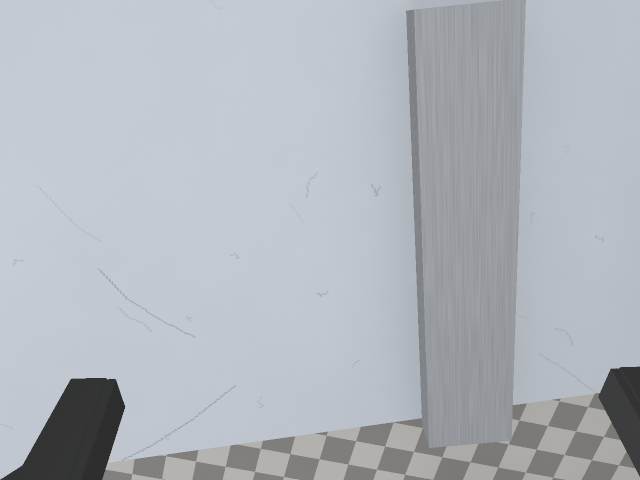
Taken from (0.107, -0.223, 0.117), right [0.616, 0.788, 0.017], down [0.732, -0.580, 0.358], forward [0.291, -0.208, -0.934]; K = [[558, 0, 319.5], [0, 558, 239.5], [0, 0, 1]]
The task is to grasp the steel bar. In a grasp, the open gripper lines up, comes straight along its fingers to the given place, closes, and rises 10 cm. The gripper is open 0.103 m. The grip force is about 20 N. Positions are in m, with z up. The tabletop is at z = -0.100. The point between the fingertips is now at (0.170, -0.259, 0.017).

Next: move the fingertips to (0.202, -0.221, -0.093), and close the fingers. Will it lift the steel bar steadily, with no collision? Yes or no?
Yes

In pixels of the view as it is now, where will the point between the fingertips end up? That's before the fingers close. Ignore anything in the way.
(461, 221)

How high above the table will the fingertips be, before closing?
0.007 m
